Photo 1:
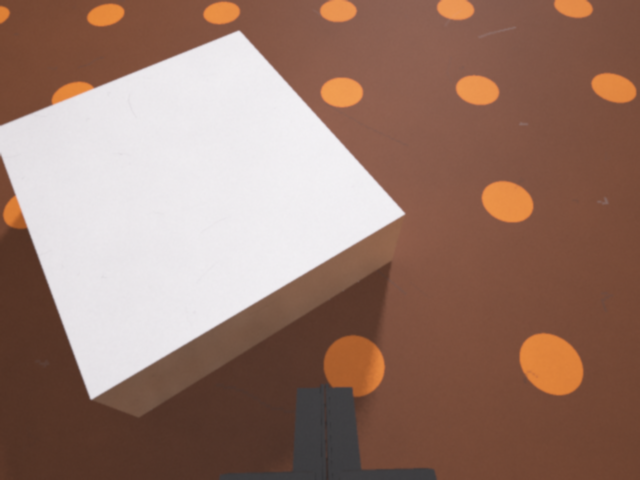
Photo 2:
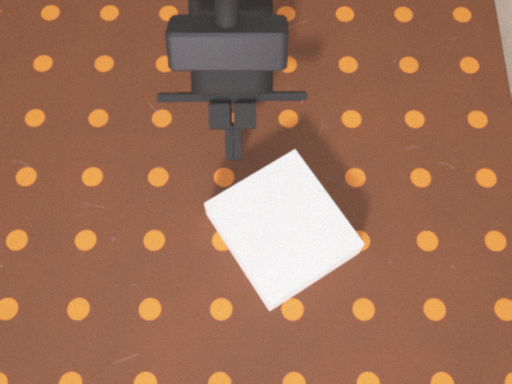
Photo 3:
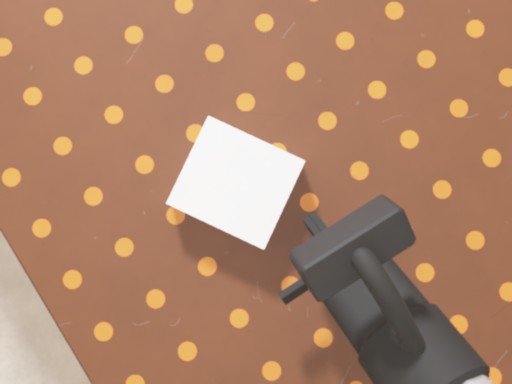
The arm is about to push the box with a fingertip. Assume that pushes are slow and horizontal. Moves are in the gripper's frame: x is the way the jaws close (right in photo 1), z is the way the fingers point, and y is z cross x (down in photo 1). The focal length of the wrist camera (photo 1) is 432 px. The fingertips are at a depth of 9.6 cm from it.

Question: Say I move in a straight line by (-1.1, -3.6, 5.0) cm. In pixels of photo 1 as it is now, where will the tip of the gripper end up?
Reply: (280, 185)

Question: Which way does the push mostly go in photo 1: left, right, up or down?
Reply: up

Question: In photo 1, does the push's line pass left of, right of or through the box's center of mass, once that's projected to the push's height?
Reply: Right of it

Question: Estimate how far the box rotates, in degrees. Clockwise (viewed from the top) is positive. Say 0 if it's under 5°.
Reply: -27

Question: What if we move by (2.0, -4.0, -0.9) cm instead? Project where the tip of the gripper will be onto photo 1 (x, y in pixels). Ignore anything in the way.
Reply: (446, 268)
